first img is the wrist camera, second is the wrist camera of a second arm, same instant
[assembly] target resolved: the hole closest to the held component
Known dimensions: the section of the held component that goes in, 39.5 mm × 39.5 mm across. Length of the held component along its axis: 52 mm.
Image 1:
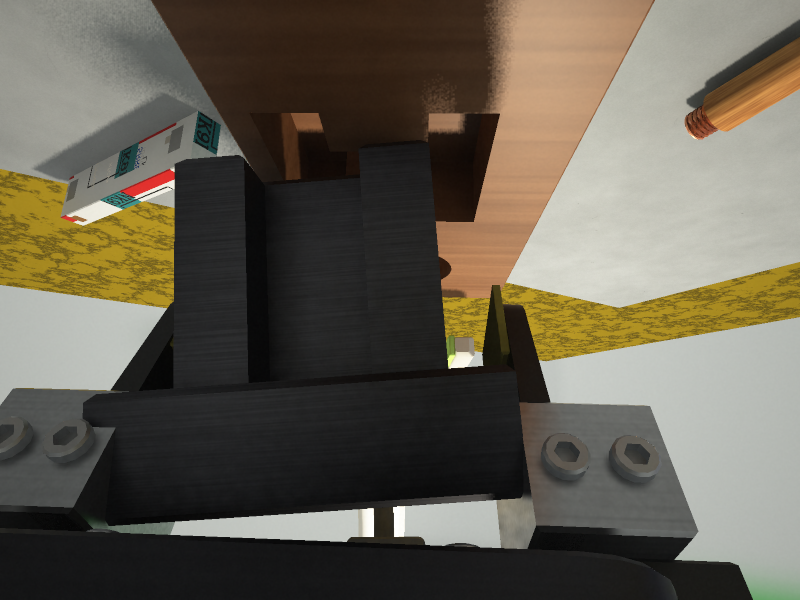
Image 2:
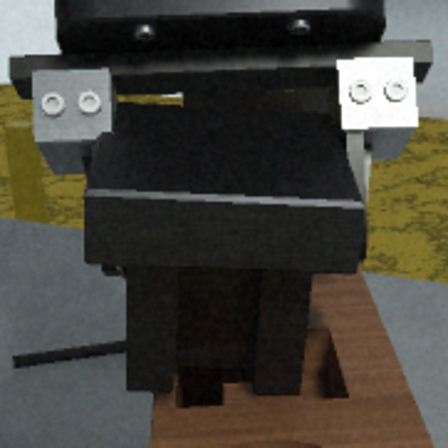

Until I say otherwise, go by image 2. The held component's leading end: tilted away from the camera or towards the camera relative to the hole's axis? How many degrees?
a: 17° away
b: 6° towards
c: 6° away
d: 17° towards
c

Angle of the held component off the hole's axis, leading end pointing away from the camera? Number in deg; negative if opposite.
6
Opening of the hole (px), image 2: (258, 364)

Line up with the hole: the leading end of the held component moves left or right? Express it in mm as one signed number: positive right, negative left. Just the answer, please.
11.1

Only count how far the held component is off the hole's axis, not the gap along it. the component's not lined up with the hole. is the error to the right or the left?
to the left
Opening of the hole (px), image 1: (382, 177)

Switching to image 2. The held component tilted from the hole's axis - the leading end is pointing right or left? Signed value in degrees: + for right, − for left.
-6
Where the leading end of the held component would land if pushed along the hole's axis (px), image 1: (325, 175)
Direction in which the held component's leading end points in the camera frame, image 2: [-0.08, 0.86, 0.50]
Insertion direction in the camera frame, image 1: [0.03, -0.96, 0.28]
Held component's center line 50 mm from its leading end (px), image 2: (222, 156)
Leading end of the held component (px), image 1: (323, 194)

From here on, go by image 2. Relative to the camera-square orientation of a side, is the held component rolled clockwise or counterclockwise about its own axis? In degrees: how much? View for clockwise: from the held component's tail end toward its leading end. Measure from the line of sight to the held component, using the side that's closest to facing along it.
Counterclockwise, 3°
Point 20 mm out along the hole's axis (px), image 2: (255, 288)
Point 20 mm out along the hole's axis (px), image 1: (377, 274)
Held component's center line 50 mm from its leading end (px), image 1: (336, 462)

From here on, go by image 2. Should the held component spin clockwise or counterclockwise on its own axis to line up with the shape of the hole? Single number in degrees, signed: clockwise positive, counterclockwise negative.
0
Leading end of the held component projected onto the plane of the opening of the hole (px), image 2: (212, 366)
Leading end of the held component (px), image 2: (212, 351)

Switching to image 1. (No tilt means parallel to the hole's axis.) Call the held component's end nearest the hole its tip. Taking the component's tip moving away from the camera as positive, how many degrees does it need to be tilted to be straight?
5°

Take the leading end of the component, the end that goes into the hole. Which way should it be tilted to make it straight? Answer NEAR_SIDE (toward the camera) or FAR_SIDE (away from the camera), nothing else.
FAR_SIDE
